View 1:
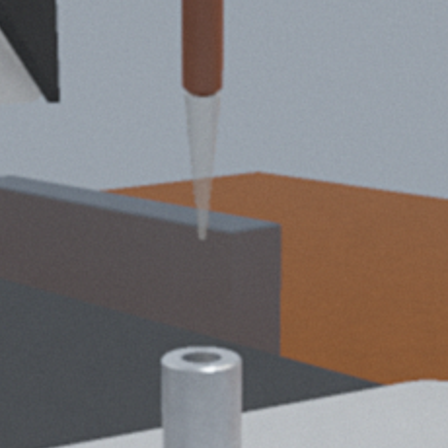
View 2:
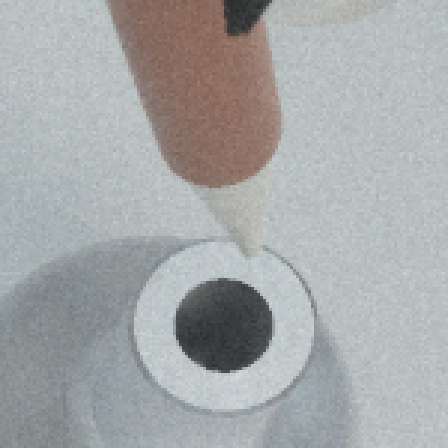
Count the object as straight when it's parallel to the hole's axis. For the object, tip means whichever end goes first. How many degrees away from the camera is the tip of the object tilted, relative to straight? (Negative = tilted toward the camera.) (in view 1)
13.8°
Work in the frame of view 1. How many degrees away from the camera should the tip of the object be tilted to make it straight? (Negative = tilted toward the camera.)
-13.8°
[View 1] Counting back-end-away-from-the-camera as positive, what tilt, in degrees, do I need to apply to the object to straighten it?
13.8 degrees
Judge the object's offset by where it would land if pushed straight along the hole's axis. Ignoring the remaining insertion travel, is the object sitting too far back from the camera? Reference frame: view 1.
No.
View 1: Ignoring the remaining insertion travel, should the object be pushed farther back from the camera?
Yes.
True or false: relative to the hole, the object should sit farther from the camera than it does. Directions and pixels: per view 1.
True
